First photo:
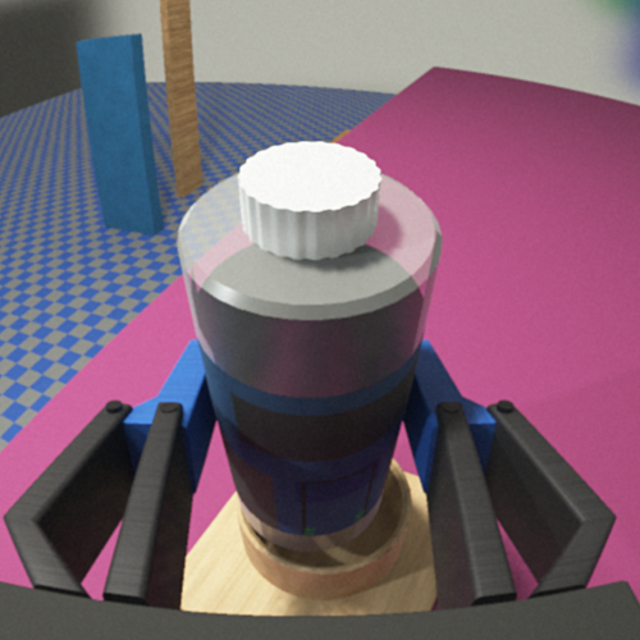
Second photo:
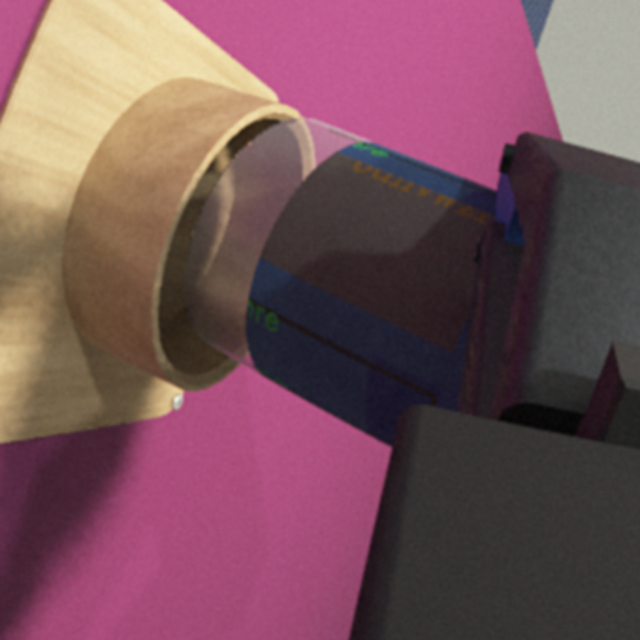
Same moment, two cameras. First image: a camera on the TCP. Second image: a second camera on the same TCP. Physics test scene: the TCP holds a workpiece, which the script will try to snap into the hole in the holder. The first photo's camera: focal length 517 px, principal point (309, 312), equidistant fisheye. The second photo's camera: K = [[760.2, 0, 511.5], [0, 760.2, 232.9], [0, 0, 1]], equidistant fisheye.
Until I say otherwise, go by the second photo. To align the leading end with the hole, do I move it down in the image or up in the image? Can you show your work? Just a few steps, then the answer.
Leading end at (266, 234), hole at (244, 252)
Gap along the axis ≈ 4.8 mm
Pushed straight in, it lands at (250, 228)
Its miss has a component of 24.6 px up in the image
Scale that way ≈ 4.0 px/mm
Offset = 24.6 / 4.0 = 6.2 mm
So: Down

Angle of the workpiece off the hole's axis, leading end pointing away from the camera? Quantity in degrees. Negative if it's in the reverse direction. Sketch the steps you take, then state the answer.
If it were straight, the workpiece would be seen about 66° from end-on
It's seen about 58° from end-on
Its rear end leans 66 - 58 = 8° toward the camera, so its leading end points away from the camera
So: 8

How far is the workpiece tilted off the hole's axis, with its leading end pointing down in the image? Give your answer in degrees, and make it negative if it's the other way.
-4

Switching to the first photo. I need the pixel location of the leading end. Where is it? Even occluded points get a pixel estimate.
(309, 485)

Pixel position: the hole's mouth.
(324, 495)

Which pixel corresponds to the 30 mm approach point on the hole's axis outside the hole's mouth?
(325, 451)

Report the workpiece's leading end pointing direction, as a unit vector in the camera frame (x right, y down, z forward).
[0.00, 0.71, 0.70]

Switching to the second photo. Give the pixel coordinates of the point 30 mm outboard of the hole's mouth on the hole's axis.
(349, 293)

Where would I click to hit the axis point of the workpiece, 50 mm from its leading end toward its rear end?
(440, 317)

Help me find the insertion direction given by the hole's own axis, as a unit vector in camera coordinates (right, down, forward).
[-0.94, -0.32, 0.12]

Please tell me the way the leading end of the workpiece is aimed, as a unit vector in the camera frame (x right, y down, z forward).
[-0.89, -0.37, 0.27]

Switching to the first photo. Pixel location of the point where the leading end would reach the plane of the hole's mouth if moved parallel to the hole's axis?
(309, 492)

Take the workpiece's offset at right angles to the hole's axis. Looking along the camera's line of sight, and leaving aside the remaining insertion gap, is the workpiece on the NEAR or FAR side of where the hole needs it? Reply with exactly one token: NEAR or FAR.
FAR
